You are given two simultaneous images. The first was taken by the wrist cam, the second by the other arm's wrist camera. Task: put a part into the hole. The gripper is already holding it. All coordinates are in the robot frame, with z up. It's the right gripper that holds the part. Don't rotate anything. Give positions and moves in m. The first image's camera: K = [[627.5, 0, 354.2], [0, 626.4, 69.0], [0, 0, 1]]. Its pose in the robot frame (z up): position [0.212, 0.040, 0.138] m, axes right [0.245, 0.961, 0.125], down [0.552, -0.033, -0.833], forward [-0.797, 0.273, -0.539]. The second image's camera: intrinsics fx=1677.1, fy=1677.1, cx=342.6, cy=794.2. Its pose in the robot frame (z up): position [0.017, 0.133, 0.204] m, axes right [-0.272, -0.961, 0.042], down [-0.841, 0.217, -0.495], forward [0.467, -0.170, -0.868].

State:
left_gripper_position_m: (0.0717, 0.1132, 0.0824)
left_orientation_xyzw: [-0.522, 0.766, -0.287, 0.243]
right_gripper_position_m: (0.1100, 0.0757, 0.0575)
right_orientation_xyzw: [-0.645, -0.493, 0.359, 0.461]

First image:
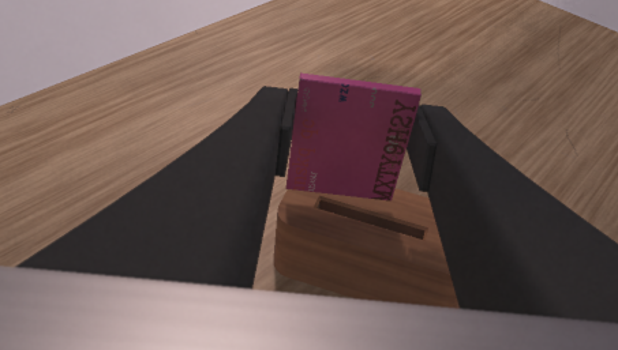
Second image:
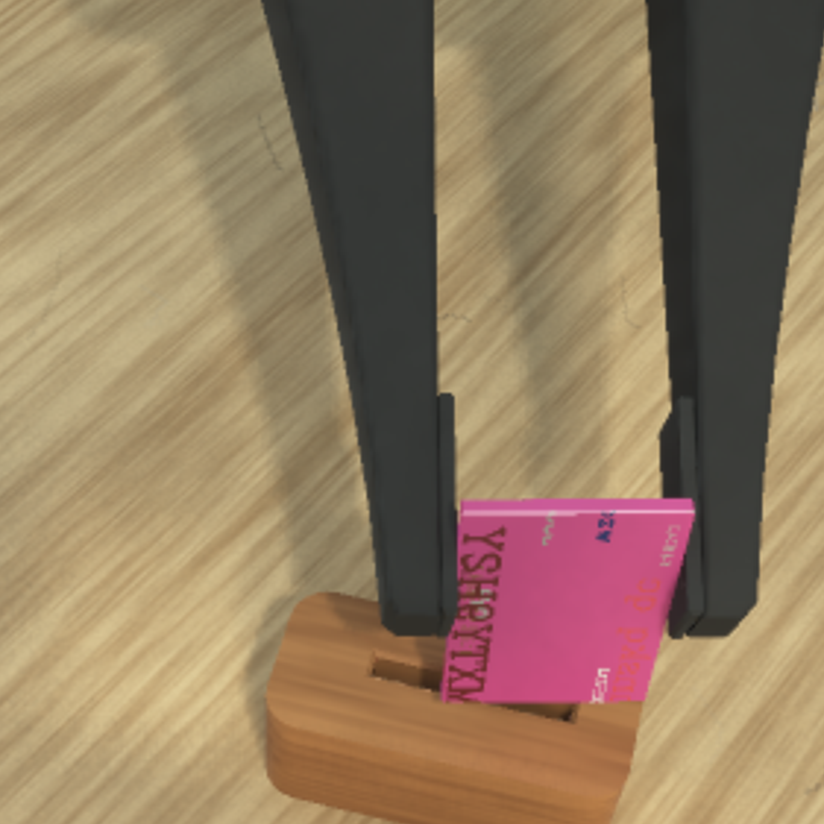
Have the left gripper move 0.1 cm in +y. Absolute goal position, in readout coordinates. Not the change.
(0.0717, 0.1142, 0.0824)
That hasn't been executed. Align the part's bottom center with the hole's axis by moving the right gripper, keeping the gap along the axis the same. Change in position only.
(0.0054, 0.0065, 0.0000)
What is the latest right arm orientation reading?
[-0.645, -0.493, 0.359, 0.461]
